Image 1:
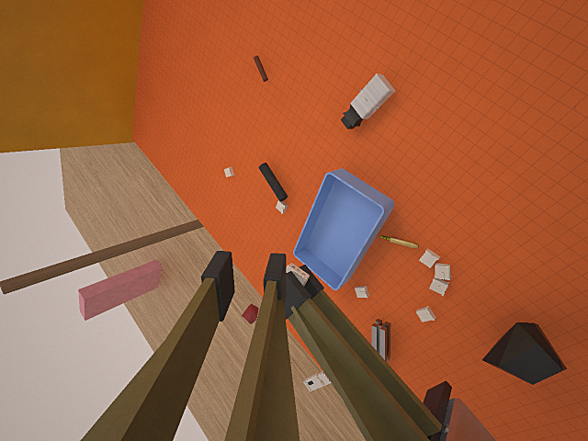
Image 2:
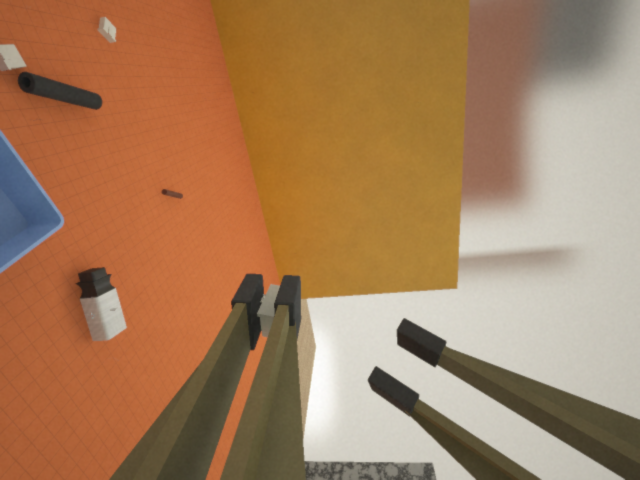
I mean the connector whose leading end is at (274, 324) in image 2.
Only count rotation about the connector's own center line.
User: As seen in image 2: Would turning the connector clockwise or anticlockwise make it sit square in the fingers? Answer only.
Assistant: Anticlockwise
